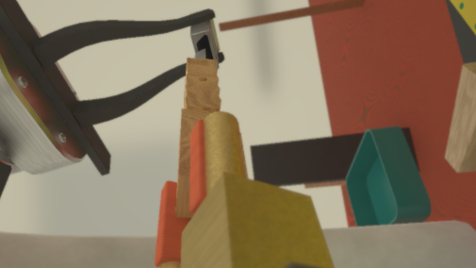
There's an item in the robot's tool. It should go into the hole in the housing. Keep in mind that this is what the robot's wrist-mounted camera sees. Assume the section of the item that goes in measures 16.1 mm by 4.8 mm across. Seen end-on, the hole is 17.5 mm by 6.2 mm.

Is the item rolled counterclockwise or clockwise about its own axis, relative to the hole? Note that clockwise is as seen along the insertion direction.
Clockwise
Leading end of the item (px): (199, 61)
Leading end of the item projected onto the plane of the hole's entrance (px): (198, 60)
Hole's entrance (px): (205, 52)
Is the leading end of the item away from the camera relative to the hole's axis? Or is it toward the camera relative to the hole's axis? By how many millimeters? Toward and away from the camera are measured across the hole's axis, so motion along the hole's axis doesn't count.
Away, 4 mm
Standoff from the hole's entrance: 1 mm
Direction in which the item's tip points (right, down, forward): [-0.01, -0.67, 0.74]
